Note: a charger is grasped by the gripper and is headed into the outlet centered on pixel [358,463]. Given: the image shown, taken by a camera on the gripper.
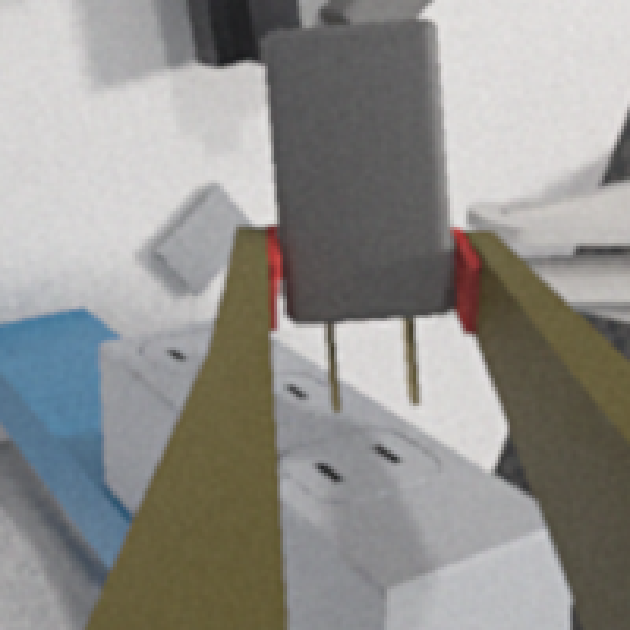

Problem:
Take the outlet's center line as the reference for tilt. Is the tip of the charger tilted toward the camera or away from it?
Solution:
toward

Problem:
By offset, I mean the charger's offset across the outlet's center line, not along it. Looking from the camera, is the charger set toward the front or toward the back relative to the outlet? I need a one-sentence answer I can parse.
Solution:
It is set toward the front.

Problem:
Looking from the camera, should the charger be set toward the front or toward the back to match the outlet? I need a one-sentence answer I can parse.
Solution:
It should be set toward the back.

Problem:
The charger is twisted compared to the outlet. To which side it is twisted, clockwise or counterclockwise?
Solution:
Clockwise

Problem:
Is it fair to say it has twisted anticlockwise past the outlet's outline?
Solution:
No

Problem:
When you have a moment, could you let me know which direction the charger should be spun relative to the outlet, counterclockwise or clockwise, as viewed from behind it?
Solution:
Counterclockwise

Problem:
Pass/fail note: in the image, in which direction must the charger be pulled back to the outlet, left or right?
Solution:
Left

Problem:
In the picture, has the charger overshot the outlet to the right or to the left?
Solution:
It has overshot to the right.

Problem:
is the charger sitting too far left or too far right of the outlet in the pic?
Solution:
too far right

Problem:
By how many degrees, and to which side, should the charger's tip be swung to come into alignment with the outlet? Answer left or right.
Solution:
4 degrees, left

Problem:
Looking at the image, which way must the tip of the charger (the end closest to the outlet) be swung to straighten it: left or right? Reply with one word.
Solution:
left
